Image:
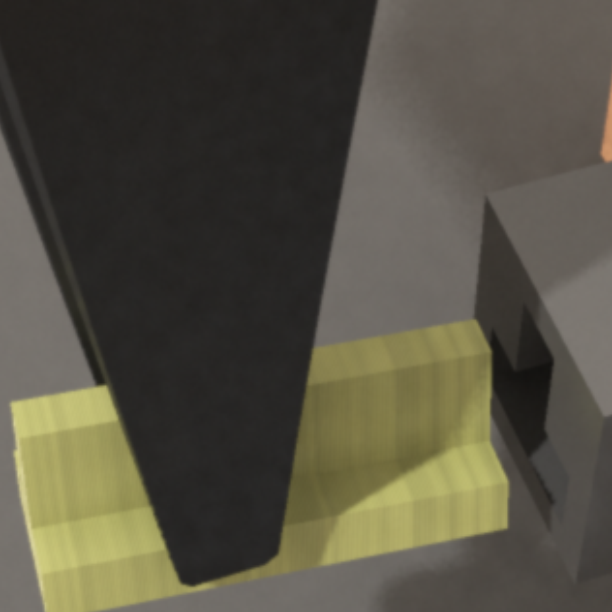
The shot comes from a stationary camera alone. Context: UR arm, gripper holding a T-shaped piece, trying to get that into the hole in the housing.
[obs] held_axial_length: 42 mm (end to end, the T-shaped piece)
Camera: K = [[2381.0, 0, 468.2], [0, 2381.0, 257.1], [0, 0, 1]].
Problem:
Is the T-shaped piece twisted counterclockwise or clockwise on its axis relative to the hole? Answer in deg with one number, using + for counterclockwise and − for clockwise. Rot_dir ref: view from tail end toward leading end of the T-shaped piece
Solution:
12.9
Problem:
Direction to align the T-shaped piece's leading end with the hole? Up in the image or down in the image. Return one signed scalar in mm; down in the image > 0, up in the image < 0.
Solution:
0
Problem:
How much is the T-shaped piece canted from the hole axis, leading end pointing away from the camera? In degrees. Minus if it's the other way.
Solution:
-2.4
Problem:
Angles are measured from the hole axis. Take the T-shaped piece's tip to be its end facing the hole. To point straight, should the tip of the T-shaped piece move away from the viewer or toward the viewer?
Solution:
away
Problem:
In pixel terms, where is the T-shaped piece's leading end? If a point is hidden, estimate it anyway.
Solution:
(482, 404)
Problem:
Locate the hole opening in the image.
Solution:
(530, 391)
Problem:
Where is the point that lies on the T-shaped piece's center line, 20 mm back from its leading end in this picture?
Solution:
(269, 444)
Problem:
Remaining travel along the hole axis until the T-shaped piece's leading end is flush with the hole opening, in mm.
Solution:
5 mm
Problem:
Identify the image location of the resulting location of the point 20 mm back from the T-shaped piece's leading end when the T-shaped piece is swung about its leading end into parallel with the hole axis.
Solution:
(275, 464)
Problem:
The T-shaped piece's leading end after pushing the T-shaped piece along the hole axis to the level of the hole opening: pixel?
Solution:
(530, 390)
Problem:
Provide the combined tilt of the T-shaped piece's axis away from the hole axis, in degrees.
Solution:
6.0°
